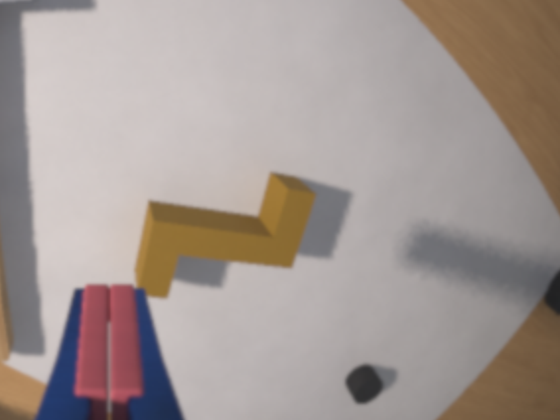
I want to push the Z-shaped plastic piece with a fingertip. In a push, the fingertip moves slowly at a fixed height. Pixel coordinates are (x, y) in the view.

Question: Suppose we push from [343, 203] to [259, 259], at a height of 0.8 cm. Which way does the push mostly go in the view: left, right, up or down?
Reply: left

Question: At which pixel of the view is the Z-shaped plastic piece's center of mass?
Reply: [221, 234]

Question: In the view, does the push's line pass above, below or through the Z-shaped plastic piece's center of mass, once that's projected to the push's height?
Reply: Below it

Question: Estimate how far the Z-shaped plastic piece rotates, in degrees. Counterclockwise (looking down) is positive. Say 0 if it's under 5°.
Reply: -13
